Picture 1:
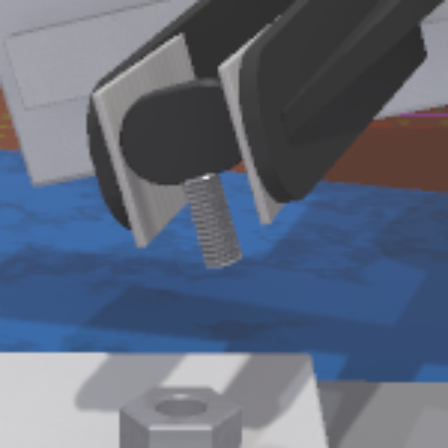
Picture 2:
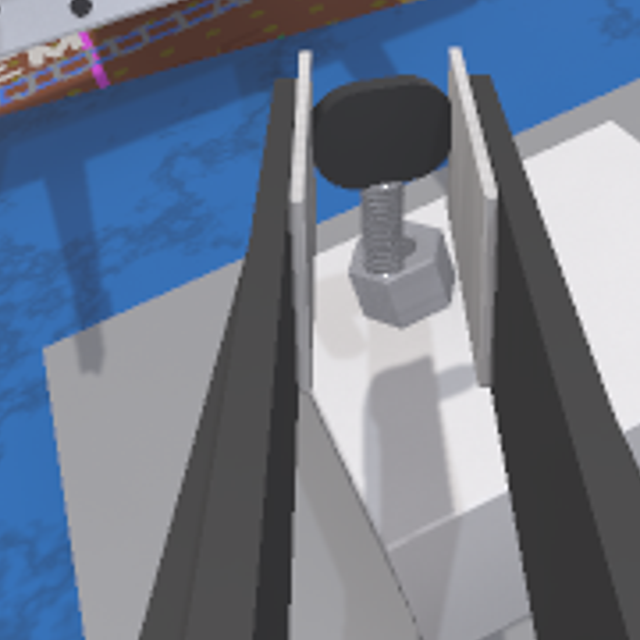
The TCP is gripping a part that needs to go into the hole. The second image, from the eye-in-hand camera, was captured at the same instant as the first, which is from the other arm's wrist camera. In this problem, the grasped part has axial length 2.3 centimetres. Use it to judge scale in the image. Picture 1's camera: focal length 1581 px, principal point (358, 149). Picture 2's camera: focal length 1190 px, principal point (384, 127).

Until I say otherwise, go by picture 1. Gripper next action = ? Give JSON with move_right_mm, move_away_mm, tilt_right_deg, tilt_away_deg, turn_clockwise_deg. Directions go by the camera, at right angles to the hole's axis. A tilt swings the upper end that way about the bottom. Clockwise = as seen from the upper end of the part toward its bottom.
{"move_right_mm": -4.8, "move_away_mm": -19.0, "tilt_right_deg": 16, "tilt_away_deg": -1, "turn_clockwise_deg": 0}

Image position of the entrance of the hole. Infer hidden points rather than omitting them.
(181, 405)

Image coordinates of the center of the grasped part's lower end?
(224, 260)

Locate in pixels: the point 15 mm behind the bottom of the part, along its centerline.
(191, 146)

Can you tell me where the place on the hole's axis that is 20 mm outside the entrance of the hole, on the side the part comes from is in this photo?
(183, 236)

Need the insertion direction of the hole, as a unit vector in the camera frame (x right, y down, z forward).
[-0.04, 0.97, 0.23]

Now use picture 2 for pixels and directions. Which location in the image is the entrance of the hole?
(393, 248)

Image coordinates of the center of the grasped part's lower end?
(383, 266)

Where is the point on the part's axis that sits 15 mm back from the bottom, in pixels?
(381, 147)

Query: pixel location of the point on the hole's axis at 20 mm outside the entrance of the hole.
(349, 122)

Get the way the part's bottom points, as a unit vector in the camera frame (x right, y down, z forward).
[0.01, 0.90, 0.43]

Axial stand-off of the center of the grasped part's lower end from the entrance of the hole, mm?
11.4 mm

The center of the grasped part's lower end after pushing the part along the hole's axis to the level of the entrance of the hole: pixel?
(410, 341)

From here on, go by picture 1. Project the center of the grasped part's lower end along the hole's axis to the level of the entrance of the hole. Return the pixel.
(222, 347)

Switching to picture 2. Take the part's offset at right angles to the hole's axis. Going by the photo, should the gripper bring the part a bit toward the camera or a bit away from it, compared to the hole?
A bit away from the camera, 19.5 mm.

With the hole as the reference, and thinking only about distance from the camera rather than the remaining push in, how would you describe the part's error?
Closer to the camera than the target
